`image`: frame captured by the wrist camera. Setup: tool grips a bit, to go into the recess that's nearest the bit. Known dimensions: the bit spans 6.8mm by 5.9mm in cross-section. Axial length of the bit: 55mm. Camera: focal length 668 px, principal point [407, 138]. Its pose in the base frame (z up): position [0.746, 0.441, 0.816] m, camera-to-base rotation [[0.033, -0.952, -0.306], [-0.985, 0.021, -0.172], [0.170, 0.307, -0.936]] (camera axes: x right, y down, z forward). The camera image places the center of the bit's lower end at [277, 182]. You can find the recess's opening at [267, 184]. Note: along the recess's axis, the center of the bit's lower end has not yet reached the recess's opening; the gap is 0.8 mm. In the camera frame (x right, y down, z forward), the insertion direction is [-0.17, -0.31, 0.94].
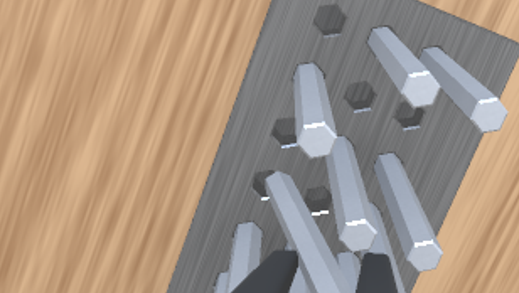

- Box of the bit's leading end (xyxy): [267, 172, 288, 193]
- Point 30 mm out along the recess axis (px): [263, 241]
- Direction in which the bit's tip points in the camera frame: [-0.37, -0.37, 0.85]
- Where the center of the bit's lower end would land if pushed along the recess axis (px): [277, 181]
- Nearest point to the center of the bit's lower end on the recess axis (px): [267, 186]

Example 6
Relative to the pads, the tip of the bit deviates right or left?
Left

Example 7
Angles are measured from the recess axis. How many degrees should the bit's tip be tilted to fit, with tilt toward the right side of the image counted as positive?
13°

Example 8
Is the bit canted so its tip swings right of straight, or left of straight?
Left

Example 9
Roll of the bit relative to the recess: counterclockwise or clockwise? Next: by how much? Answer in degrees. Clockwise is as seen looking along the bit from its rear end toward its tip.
Counterclockwise, 21 deg

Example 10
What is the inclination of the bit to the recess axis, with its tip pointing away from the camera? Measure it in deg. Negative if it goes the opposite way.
-4

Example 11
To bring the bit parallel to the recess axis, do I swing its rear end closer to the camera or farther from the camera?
Closer

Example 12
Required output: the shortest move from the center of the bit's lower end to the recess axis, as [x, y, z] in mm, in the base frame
[-0.8, 2.5, 0.0]

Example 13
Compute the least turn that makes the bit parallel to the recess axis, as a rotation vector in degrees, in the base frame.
[-12, 5, 0]

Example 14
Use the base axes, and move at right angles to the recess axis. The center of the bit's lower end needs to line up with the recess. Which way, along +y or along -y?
+y

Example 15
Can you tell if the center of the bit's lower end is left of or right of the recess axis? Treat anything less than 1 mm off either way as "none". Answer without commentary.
Right

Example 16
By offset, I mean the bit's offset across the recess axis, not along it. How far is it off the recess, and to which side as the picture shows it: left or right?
2 mm to the right

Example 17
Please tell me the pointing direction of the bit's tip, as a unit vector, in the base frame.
[0.08, 0.21, -0.97]

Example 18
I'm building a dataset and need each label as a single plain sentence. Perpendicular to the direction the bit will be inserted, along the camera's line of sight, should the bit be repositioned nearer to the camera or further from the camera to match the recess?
It should be repositioned further from the camera.

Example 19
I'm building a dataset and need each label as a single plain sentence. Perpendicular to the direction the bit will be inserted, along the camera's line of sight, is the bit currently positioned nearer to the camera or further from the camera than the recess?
It is positioned nearer to the camera.

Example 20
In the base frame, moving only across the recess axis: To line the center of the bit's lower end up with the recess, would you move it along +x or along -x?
-x
